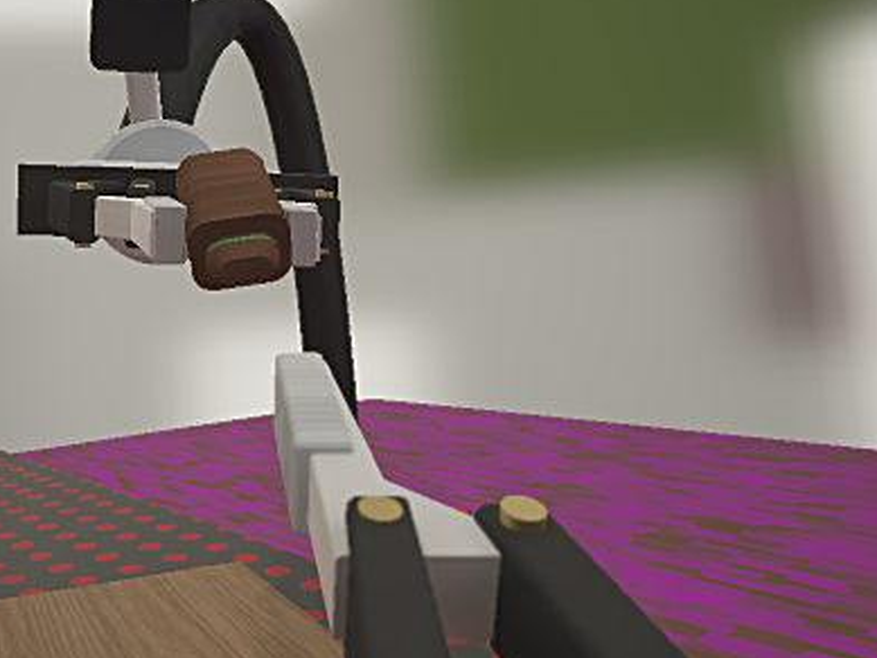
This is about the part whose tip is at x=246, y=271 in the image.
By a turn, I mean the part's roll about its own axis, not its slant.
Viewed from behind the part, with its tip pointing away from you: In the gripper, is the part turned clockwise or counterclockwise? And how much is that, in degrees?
clockwise, 11.5 degrees
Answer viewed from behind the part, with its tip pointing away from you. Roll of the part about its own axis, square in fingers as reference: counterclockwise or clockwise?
clockwise
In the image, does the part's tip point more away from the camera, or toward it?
toward
